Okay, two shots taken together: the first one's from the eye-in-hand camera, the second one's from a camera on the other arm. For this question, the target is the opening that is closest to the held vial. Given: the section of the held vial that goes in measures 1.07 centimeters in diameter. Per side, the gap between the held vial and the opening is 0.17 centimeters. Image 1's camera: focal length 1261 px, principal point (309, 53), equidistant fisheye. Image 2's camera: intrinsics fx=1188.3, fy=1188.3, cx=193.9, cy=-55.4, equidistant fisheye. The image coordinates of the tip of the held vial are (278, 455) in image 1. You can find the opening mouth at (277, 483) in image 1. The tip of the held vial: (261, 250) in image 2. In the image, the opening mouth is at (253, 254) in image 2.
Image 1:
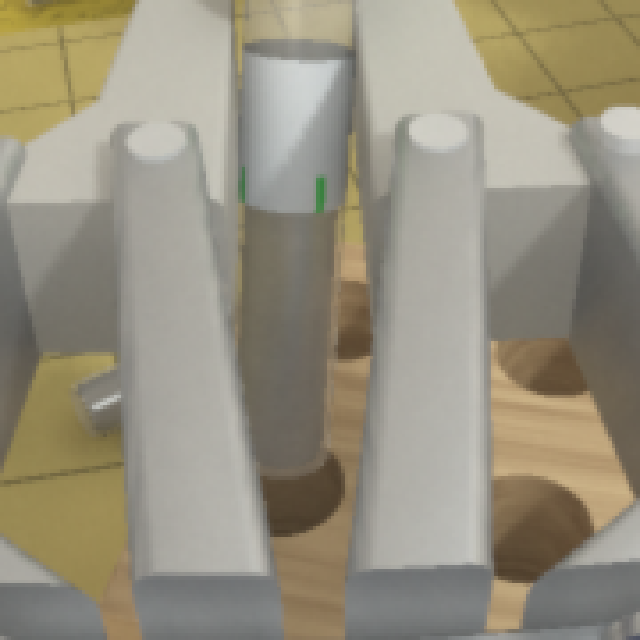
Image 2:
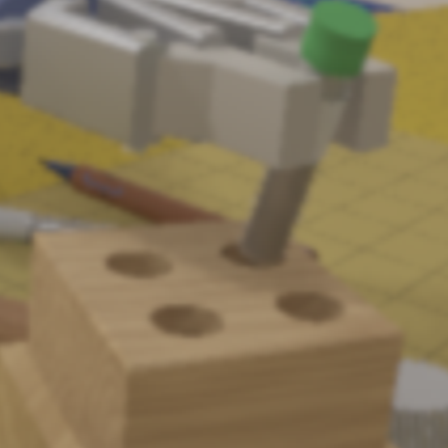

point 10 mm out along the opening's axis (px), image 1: (273, 421)
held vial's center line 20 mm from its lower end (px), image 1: (287, 280)
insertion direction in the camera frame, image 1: [0.02, 0.85, 0.53]
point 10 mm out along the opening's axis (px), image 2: (258, 211)
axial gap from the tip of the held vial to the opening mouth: 2 mm
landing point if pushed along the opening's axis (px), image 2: (260, 258)
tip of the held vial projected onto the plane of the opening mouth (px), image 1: (278, 466)
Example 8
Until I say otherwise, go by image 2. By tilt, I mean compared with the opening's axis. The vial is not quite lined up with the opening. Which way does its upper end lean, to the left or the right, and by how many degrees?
To the right, 10°
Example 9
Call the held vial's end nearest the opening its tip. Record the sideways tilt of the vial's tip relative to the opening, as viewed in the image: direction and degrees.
Left, 10°
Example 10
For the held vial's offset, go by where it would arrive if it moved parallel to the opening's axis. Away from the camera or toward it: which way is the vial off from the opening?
toward
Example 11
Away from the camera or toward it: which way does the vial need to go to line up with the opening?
away
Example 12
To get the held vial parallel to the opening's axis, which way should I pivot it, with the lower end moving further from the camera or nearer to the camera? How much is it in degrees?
18 degrees nearer
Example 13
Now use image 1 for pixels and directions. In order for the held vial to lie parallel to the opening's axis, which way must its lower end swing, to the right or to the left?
right
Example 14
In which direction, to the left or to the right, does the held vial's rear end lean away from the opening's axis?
right
